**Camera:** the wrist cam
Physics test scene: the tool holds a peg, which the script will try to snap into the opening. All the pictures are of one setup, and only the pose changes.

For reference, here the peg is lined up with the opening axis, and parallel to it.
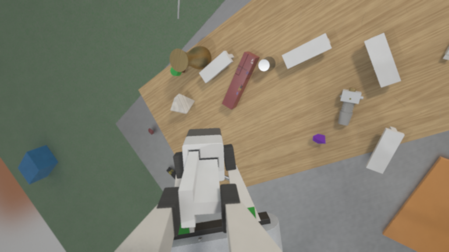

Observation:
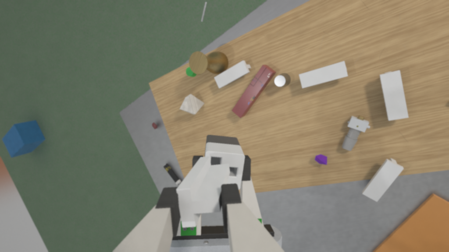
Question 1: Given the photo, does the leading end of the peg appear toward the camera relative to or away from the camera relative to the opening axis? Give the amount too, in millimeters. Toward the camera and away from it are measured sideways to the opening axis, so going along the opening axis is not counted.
Toward, 6.7 mm
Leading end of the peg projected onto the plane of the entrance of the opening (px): (215, 165)
